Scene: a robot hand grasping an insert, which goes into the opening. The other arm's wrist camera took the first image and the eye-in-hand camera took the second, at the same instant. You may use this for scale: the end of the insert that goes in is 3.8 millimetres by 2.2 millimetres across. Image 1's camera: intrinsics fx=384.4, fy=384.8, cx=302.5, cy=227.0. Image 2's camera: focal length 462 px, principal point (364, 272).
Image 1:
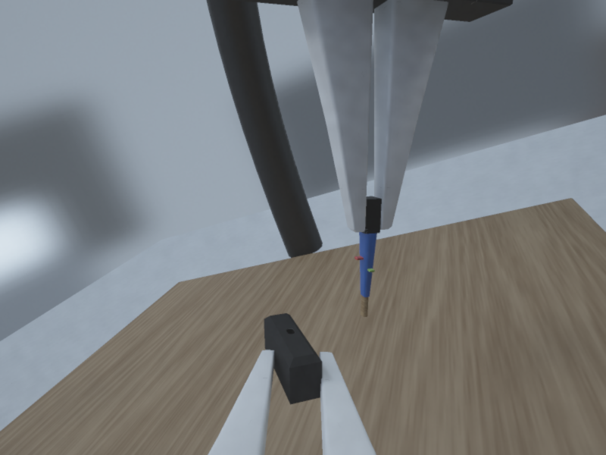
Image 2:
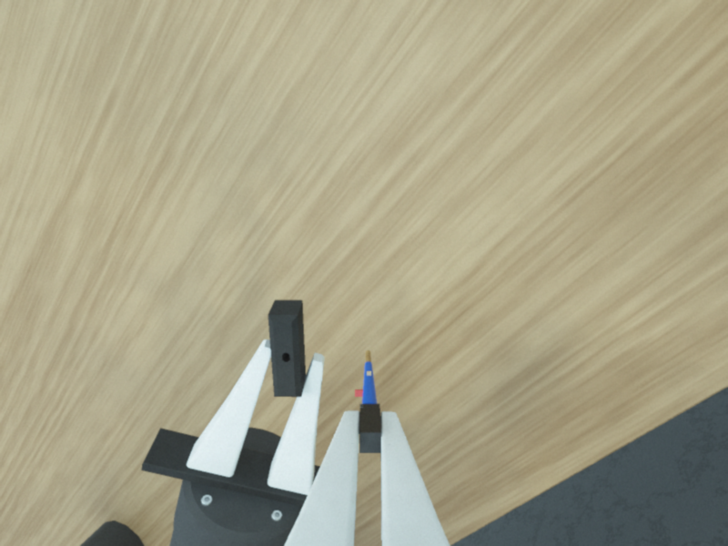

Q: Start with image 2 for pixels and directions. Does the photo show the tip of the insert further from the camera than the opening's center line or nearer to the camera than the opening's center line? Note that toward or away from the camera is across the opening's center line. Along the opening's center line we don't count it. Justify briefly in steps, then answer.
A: Image 2: tip at (368, 354), opening at (286, 357)
Image 1: tip at (364, 315), opening at (290, 331)
Let g be the gap along the axis, d the offset away from image 2's camera, and s the offset to the right in image 2
s ≈ 31.9 mm
In image 2 it looks -10.4 mm out along the axis: 0.56 g + 0.82 d - 0.13 s = -10.4
In image 1 it looks 5.4 mm out along the axis: 0.89 g - 0.46 d + 0.05 s = 5.4
Solving: g = 0.2 mm, d = -7.8 mm
Final answer: Nearer
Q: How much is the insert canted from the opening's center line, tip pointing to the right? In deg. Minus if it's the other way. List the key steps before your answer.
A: Tip at (368, 354)
30 mm back along its center line: (369, 401)
If it were straight, that would be at (367, 401)
The difference has a component of 2.2 px to the right
At about 2.96 px/mm, that's 2.2 / 2.96 = 0.7 mm
Its tail end leans asin(0.7 / 30) = 1° that way, so its tip points to the left
Final answer: -1
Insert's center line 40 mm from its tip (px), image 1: (368, 221)
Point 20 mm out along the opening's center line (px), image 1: (289, 282)
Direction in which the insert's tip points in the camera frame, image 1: [-0.01, 0.98, 0.21]
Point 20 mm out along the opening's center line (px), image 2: (276, 387)
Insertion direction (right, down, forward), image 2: [0.02, -0.37, 0.93]
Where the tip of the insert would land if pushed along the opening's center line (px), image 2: (368, 353)
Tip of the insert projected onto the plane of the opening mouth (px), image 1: (364, 315)
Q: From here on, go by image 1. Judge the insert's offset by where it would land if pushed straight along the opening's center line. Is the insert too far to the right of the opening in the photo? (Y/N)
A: Y
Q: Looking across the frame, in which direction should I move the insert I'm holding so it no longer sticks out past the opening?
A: To the left.
